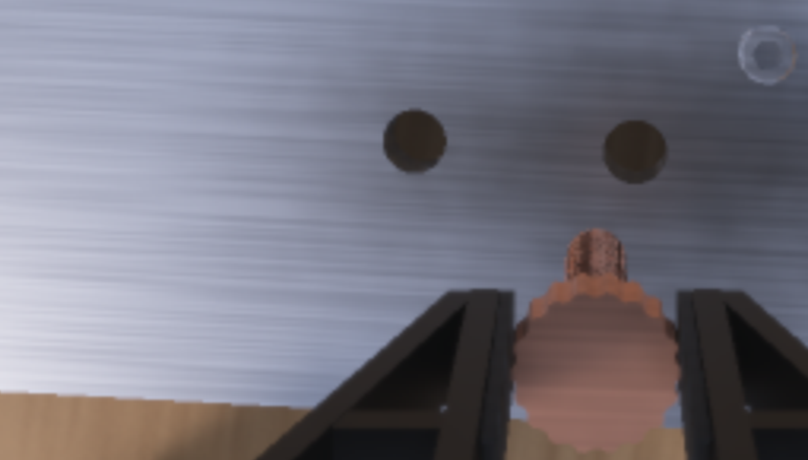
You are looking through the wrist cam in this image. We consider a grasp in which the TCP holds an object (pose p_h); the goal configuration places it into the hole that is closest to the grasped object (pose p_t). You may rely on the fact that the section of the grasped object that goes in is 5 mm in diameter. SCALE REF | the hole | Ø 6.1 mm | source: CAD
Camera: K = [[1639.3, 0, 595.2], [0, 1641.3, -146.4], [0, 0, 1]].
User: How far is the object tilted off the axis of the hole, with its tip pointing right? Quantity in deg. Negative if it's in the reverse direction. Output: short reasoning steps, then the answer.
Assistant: Tip at (595, 256)
20 mm back along its center line: (595, 368)
If it were straight, that would be at (583, 323)
The difference has a component of 11.7 px right
At about 14.26 px/mm, that's 11.7 / 14.26 = 0.8 mm
Its back end leans asin(0.8 / 20) = 2° that way, so its tip points left
Final answer: -2
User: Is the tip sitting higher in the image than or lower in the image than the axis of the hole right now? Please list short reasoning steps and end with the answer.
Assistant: Tip at (595, 256), hole at (635, 152)
Gap along the axis ≈ 20.3 mm
Pushed straight in, it lands at (604, 205)
Its miss has a component of 53.7 px down in the image
Scale that way ≈ 10.61 px/mm
Offset = 53.7 / 10.61 = 5.1 mm
Final answer: Lower
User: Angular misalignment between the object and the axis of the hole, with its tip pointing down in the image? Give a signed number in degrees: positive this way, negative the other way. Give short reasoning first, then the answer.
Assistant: Tip at (595, 256)
20 mm back along its center line: (595, 368)
If it were straight, that would be at (583, 323)
The difference has a component of 46.6 px down in the image
At about 14.33 px/mm, that's 46.6 / 14.33 = 3.3 mm
Its back end leans asin(3.3 / 20) = 9° that way, so its tip points up in the image
Final answer: -9
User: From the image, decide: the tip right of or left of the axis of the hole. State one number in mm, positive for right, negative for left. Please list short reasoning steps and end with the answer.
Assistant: Tip at (595, 256), hole at (635, 152)
Gap along the axis ≈ 20.3 mm
Pushed straight in, it lands at (604, 205)
Its miss has a component of 30.3 px left
Scale that way ≈ 10.57 px/mm
Offset = 30.3 / 10.57 = 2.9 mm
Final answer: -2.9
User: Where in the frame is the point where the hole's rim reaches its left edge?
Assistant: (603, 151)
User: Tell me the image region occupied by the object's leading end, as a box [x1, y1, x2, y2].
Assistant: [566, 228, 624, 284]
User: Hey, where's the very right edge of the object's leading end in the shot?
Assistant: (625, 256)
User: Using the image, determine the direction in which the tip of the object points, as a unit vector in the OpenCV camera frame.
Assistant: [0.00, -0.15, 0.99]
